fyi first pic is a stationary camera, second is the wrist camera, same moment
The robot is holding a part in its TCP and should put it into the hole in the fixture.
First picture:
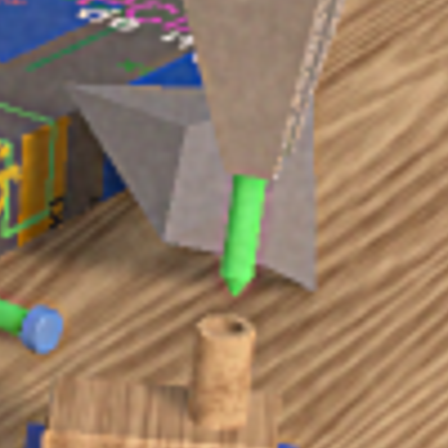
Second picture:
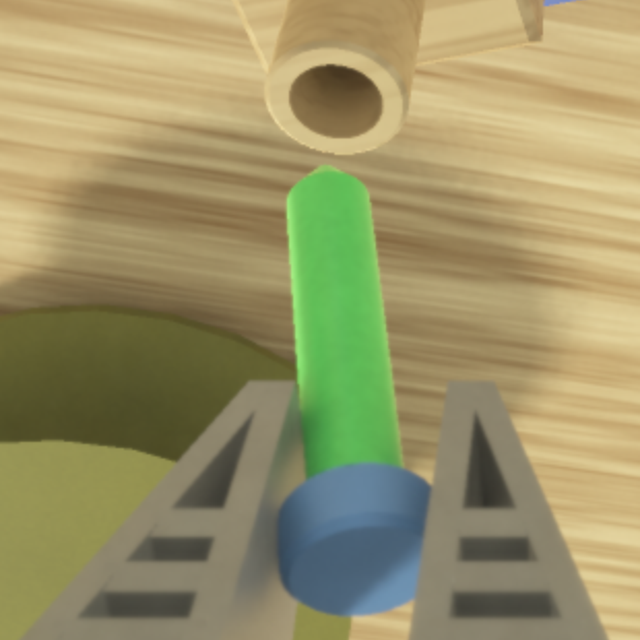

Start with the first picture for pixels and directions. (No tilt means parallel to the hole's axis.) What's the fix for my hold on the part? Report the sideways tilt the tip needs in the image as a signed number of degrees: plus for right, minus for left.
3°
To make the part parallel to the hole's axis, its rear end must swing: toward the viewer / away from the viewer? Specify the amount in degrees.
Toward, 11°
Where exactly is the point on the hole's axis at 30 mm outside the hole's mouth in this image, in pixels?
[238, 162]
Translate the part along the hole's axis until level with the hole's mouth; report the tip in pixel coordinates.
[230, 327]
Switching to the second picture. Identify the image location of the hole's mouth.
[336, 102]
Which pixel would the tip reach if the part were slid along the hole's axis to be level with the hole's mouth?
[337, 113]
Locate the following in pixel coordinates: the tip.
[325, 170]
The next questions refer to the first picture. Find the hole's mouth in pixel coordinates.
[225, 326]
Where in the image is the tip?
[233, 293]
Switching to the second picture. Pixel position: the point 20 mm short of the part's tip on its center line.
[346, 391]
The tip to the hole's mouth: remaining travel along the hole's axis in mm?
6.3 mm
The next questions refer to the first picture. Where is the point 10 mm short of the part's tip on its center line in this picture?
[241, 236]
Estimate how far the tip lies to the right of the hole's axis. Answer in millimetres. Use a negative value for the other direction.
1.0
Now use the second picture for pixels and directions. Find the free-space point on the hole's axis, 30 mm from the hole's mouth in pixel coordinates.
[265, 431]
